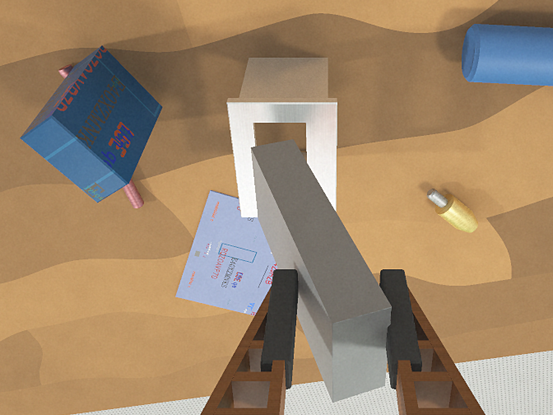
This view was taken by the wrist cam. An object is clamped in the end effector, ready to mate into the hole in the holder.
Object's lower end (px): [274, 180]
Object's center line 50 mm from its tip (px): [320, 274]
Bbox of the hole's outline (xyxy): [252, 122, 308, 195]
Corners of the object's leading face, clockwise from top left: [250, 147], [293, 138], [296, 209], [257, 218]
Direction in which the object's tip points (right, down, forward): [-0.34, -0.55, 0.76]
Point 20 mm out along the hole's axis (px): [278, 192]
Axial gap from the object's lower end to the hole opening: 24.2 mm
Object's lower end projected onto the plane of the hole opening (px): [279, 141]
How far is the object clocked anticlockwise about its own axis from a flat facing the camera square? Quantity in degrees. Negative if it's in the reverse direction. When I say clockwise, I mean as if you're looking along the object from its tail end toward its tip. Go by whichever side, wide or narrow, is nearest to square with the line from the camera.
-17.4
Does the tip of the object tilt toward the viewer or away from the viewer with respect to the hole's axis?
Away
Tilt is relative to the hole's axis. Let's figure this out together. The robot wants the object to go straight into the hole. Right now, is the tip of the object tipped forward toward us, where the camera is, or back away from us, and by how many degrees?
Back away from us, 5.3 degrees.
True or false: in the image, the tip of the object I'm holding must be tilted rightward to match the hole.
True
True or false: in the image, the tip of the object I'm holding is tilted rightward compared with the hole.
False
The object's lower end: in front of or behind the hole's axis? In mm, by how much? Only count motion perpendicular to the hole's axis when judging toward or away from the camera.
In front, 9.1 mm
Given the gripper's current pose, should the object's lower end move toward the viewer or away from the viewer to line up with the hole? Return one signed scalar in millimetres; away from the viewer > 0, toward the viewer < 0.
9.1
